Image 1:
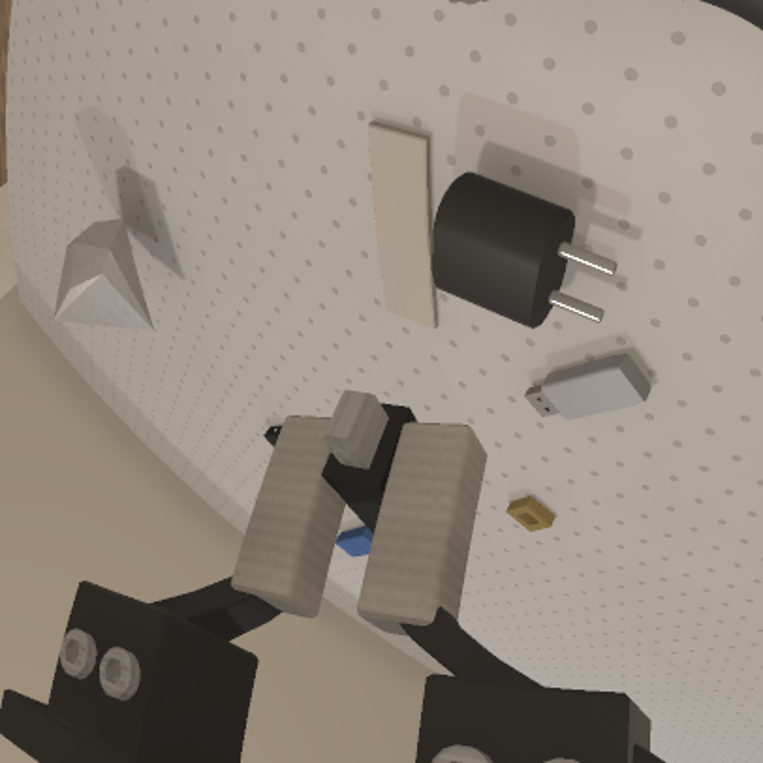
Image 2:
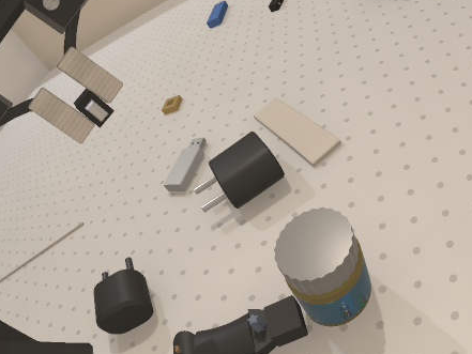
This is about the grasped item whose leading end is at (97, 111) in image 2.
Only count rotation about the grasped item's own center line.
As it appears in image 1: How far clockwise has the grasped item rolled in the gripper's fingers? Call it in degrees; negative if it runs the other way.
+4

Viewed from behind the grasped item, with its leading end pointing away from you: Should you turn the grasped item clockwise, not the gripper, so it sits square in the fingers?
Yes

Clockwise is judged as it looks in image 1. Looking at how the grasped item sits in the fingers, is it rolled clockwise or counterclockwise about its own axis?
Clockwise
